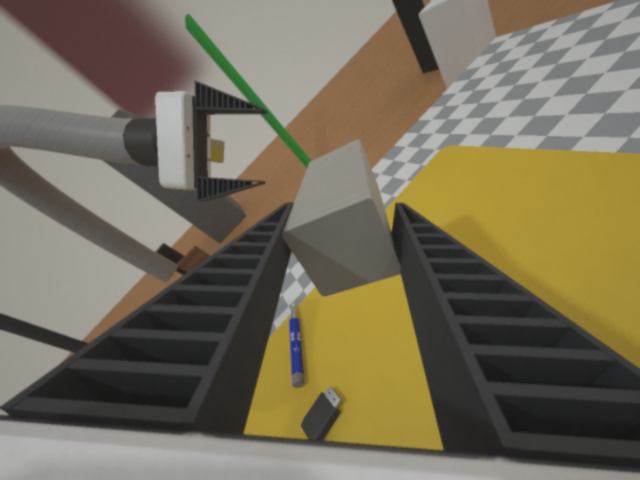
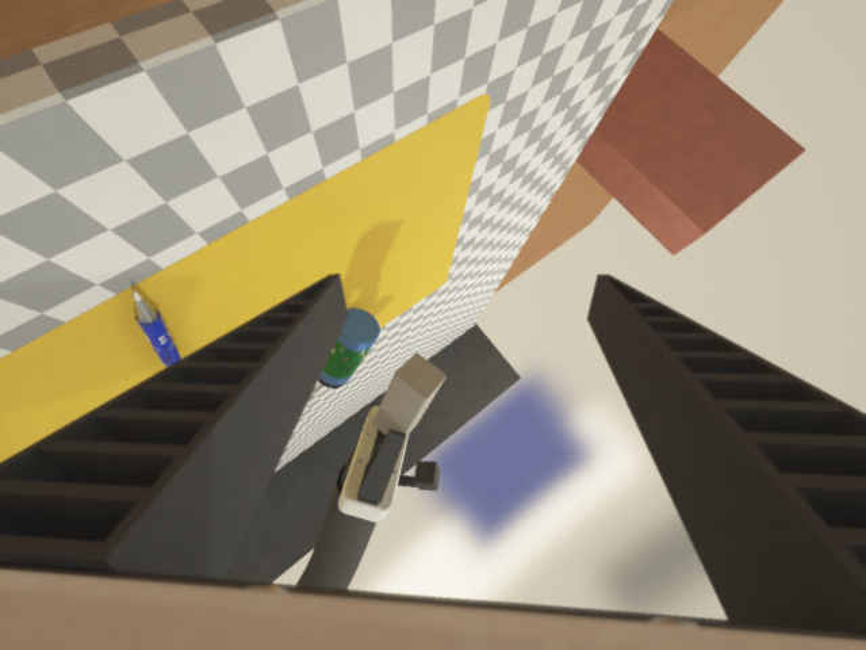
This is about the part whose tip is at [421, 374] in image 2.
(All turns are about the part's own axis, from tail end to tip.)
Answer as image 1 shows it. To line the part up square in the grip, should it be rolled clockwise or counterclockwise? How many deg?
clockwise, 24°
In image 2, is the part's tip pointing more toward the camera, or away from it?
toward
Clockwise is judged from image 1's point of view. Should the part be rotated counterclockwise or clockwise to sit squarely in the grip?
clockwise
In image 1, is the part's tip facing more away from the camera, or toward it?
away
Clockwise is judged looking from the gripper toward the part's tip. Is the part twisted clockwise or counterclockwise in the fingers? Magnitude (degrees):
counterclockwise, 24°
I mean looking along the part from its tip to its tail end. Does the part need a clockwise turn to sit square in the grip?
no
